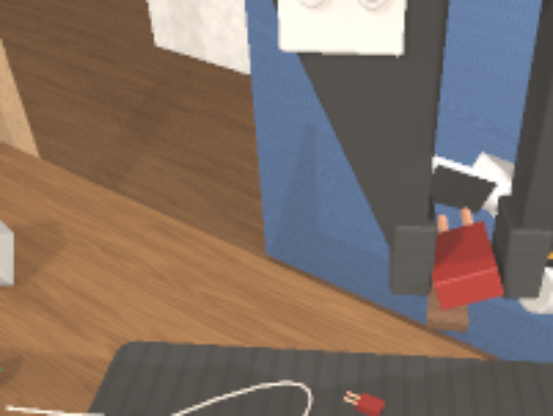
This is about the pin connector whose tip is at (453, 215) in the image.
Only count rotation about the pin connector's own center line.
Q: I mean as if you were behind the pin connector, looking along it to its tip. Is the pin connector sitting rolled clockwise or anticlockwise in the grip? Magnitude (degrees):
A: 20.0° anticlockwise
